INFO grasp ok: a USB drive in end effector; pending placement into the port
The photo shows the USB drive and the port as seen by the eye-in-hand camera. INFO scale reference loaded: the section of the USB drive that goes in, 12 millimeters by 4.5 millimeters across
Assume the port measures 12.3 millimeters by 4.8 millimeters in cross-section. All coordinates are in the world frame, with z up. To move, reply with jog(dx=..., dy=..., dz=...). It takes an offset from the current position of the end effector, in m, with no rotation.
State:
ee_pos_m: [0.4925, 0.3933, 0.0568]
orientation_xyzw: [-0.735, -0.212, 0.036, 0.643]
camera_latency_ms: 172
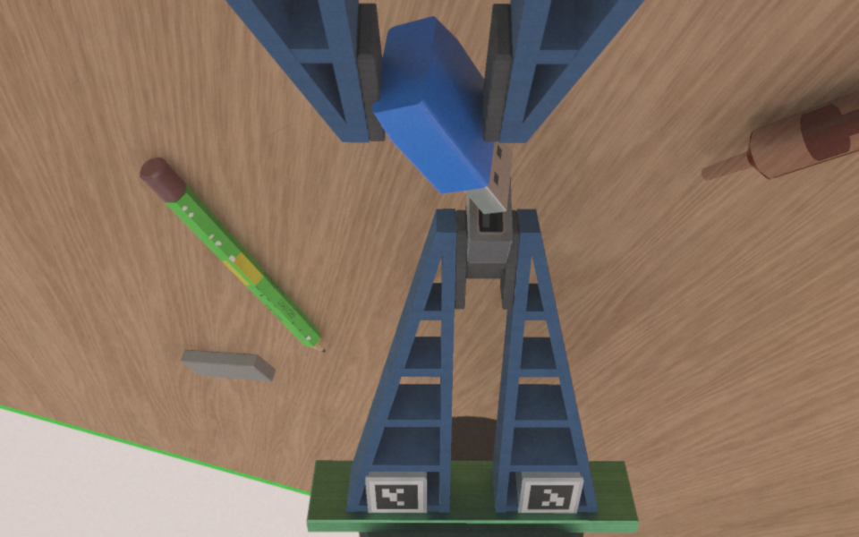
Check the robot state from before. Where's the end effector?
[0.4925, 0.3933, 0.0568]
